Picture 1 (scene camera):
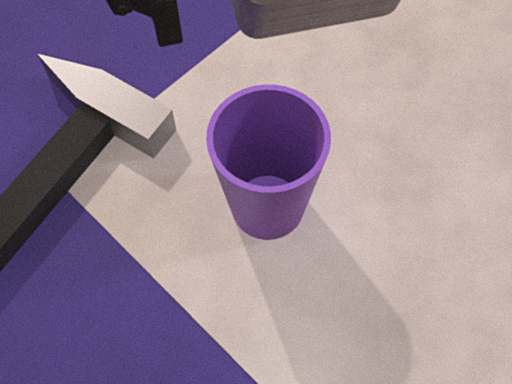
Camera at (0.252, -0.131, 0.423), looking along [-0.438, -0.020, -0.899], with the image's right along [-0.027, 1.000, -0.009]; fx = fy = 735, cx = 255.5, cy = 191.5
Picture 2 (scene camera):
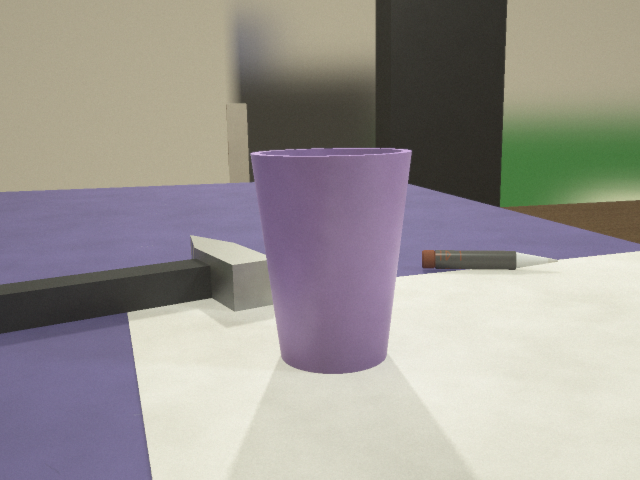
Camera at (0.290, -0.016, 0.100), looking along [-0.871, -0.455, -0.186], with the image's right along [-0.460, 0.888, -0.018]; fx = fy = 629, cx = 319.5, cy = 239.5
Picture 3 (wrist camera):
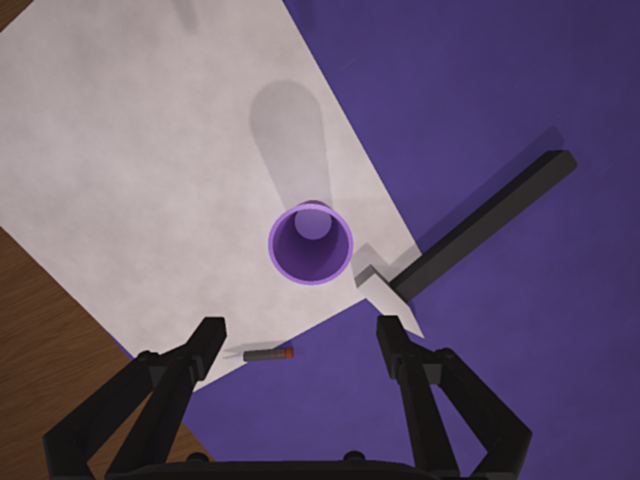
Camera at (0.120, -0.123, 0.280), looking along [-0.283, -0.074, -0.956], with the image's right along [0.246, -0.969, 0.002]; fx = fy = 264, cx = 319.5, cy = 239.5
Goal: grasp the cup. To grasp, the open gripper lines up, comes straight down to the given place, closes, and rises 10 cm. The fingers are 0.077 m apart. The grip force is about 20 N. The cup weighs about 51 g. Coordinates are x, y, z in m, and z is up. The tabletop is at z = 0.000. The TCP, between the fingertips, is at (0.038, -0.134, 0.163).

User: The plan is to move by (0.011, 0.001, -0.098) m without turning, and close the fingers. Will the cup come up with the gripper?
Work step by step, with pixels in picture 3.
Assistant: Open fingertips: (265, 246) and (355, 245)
Their height above the table: 0.065 m
Way in: clear.
The fingers overlap it by 0.022 m from their tips.
Width at the pads: 0.064 m
Once gripped, the pads press on it about 10° from head-on.
Weight: about 51 g
Center of mass: (312, 231), 0.007 m horizontally from the middle of where it's gripped
The pads can hold that.
Answer: Yes.

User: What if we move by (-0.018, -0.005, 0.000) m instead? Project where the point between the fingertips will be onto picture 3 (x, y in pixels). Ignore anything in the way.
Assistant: (302, 356)

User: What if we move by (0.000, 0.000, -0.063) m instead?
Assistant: (306, 274)
